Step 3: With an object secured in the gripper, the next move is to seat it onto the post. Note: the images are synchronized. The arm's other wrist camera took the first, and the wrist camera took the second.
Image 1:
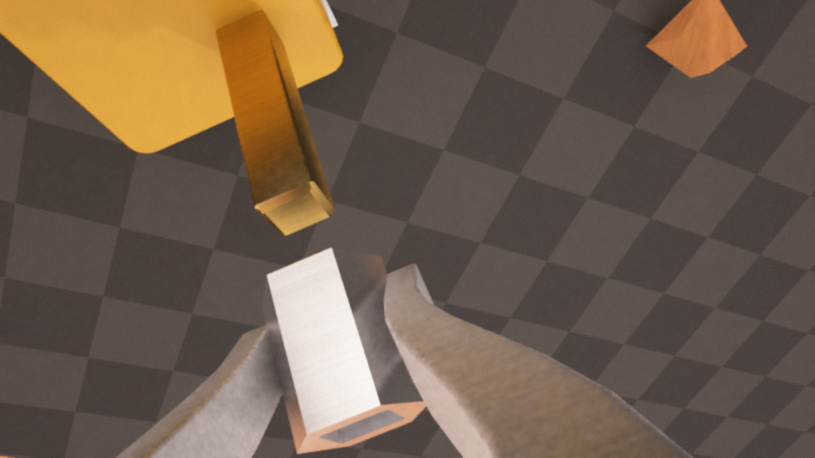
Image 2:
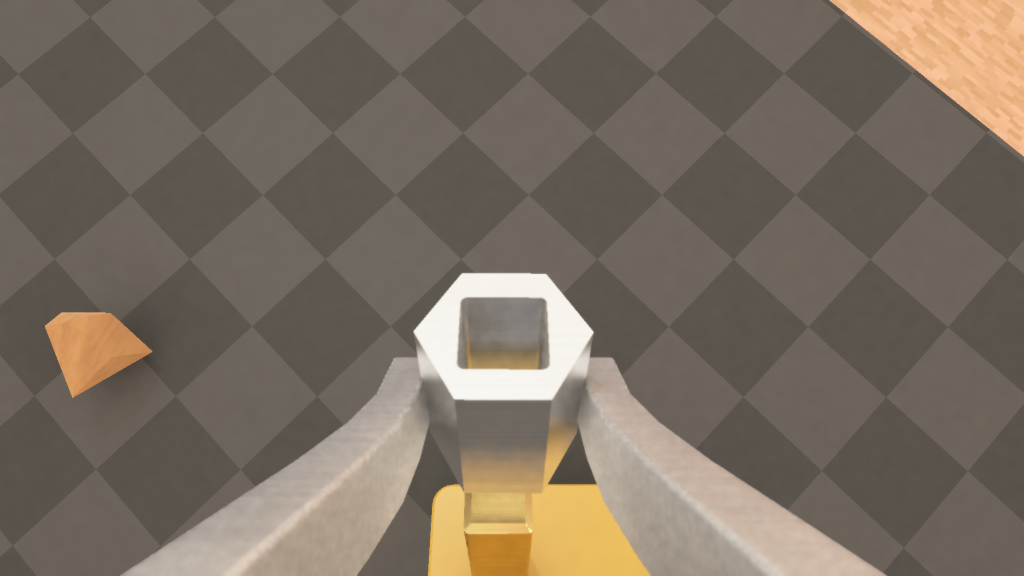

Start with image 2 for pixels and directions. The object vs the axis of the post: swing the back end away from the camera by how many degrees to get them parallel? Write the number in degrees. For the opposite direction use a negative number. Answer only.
-5

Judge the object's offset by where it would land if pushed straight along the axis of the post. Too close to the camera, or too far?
Too far.

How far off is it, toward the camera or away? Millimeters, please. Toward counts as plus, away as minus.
-7.5 mm

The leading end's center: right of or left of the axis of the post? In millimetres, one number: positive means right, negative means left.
1.2

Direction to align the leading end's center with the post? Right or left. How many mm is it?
Left, 1.2 mm

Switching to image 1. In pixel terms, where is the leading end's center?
(320, 279)

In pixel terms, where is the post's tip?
(297, 214)

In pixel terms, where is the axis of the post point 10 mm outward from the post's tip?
(308, 256)

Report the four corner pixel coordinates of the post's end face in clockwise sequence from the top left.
(261, 212), (311, 190), (331, 217), (285, 237)

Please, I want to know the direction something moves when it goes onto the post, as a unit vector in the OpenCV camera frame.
[-0.30, -0.80, 0.52]

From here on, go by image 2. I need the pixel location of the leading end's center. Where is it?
(503, 433)

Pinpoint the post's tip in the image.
(498, 496)

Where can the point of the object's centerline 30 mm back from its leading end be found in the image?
(503, 332)

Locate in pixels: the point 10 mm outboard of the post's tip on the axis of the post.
(497, 477)

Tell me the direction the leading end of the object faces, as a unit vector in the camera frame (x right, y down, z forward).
[0.00, 0.65, 0.76]

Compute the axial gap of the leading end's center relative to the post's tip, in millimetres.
11.4 mm

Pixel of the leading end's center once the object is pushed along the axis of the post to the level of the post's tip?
(503, 457)

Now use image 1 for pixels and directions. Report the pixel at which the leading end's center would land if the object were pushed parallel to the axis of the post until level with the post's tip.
(308, 233)

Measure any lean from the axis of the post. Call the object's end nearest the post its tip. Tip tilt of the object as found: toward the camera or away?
As found, the tip is tilted 5° toward the camera.

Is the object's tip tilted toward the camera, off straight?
Yes.
